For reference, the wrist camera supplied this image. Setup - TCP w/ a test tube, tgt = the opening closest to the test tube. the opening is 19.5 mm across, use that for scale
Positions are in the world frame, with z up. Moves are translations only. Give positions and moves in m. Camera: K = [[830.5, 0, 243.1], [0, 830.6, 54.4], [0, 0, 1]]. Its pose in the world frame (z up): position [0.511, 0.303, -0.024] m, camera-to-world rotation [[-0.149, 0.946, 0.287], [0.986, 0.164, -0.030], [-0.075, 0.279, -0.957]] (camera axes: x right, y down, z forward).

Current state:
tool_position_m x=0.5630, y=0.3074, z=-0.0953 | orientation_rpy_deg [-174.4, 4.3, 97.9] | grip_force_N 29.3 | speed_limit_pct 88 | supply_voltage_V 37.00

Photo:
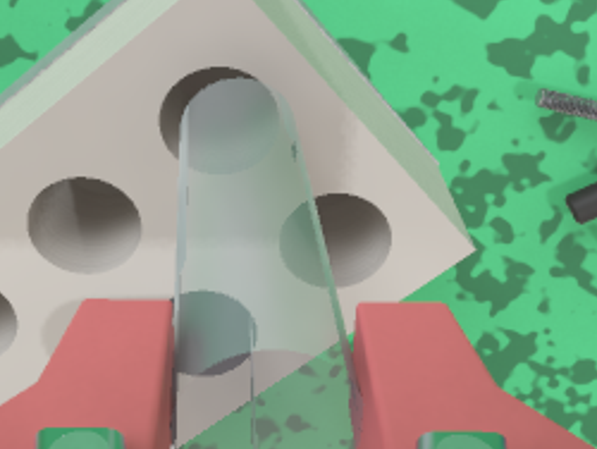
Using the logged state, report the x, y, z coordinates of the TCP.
x=0.5630, y=0.3074, z=-0.0953
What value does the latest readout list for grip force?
29.3 N
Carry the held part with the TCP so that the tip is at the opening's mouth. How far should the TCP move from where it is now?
x=0.0013, y=-0.0032, z=-0.0042
